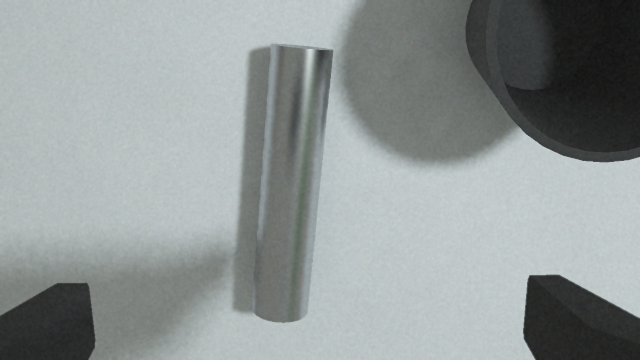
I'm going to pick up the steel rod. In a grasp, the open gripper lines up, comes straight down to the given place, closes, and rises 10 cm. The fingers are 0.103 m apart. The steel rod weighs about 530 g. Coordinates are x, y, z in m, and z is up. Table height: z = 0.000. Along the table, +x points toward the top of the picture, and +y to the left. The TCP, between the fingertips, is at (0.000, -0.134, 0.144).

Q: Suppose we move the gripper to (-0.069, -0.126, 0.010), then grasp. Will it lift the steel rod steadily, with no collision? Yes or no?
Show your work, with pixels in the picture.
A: Open fingertips: (184, 313) and (398, 309)
Their height above the table: 0.010 m
Way in: clear.
The fingers overlap it by 0.016 m from their tips.
Width at the pads: 0.026 m
Once gripped, the pads press on it head-on.
Weight: about 530 g
Center of mass: (290, 185), 0.060 m horizontally from the middle of where it's gripped
That's more twist than the pads can resist.
Answer: No
